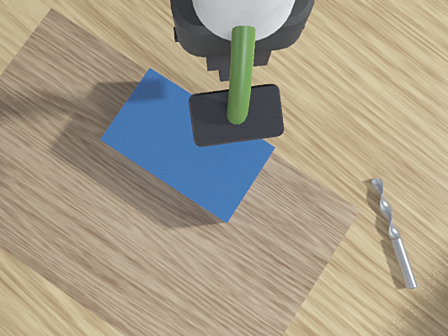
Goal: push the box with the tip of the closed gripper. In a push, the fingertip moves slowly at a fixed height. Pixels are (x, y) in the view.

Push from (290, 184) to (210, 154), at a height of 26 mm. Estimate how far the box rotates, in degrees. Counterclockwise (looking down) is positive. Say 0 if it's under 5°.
0
